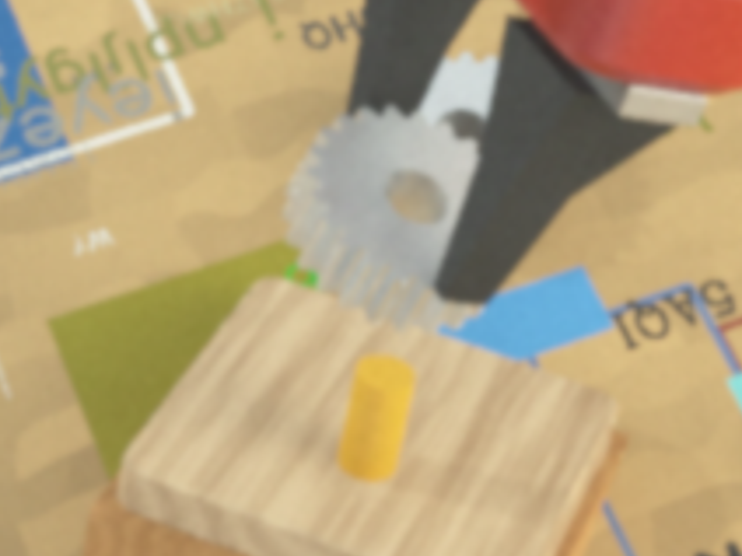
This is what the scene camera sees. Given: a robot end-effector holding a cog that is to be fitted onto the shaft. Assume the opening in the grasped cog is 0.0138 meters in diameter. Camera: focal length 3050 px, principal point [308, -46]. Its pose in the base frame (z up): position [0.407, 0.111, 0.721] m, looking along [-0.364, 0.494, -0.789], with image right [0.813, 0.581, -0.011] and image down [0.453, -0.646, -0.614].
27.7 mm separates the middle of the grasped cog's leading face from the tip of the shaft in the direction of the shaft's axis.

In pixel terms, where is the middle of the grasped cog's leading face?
[390, 240]
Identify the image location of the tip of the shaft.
[385, 372]
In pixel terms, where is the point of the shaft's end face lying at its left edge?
[355, 365]
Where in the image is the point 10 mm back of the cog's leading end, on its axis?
[409, 209]
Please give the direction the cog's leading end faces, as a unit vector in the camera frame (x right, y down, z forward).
[-0.36, 0.67, 0.65]
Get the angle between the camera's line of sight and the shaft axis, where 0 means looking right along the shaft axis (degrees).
55
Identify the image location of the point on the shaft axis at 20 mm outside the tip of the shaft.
[402, 290]
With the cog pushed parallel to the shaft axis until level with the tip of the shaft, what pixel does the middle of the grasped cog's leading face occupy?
[366, 353]
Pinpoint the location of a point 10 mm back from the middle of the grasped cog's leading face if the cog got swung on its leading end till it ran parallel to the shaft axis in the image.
[398, 198]
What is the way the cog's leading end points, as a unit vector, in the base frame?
[-0.22, -0.32, -0.92]
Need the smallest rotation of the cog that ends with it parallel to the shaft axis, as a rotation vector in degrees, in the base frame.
[-6, -17, 7]
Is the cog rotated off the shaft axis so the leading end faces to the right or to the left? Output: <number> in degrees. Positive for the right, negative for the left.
-14
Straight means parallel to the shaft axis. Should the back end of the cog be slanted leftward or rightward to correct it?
It should be slanted leftward.
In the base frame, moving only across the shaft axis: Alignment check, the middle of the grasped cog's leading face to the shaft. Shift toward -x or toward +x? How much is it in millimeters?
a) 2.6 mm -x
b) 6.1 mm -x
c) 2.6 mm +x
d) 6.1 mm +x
d
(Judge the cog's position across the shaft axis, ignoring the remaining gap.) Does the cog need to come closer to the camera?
Yes.
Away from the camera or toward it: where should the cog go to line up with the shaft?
Toward it
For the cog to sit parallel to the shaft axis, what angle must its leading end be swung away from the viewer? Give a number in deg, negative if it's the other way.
-14
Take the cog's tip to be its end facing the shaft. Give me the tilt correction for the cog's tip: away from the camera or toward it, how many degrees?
Toward the camera, 14°
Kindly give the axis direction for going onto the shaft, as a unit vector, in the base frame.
[0.10, -0.43, -0.90]
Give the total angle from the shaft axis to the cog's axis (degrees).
20
